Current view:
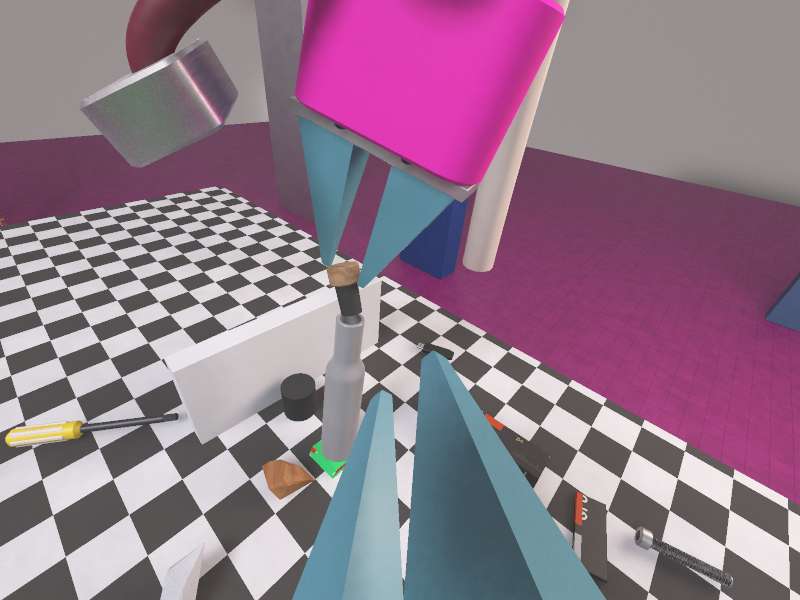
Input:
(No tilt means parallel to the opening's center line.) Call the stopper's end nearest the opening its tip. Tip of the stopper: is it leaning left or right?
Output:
Right.
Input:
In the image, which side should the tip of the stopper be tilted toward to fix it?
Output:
Left
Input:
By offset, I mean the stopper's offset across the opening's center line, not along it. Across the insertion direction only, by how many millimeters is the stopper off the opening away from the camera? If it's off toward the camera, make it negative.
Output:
-5.8 mm
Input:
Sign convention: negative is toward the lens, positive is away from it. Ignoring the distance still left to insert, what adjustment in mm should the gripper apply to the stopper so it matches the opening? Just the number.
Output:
5.8
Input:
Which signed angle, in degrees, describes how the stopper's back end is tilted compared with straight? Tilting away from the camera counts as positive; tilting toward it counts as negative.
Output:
+15.5°
